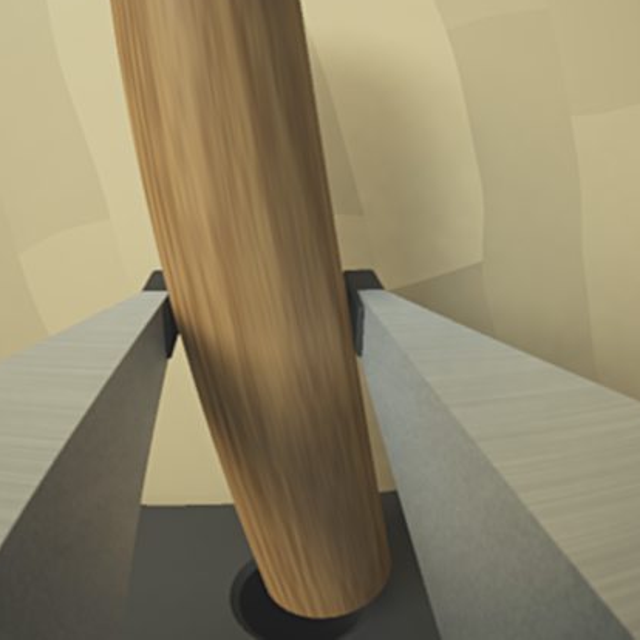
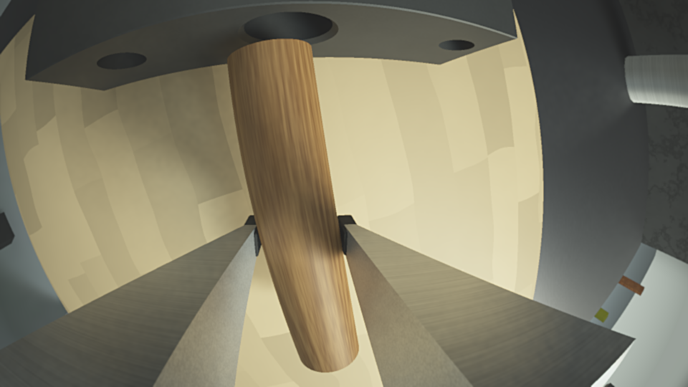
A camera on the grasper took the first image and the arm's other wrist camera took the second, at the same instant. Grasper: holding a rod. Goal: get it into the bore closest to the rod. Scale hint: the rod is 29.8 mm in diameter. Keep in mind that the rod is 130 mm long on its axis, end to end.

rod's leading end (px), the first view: [327, 567]
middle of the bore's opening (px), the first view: [301, 592]
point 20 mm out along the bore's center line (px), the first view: [293, 539]
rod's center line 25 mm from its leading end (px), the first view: [307, 495]
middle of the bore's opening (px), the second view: [288, 32]
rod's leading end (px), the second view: [269, 54]
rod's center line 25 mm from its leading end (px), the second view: [279, 123]
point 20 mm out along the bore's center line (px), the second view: [289, 85]
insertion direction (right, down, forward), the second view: [-0.04, -0.97, -0.23]
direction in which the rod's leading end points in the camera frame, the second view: [-0.14, -0.96, -0.24]
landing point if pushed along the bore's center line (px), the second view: [269, 34]
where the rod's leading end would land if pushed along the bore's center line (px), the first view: [329, 587]
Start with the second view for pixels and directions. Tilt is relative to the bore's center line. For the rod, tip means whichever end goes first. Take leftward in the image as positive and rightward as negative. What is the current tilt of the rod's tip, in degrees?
6°
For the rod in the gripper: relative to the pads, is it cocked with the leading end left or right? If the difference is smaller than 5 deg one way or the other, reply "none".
left
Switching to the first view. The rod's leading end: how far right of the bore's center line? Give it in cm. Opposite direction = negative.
0.7
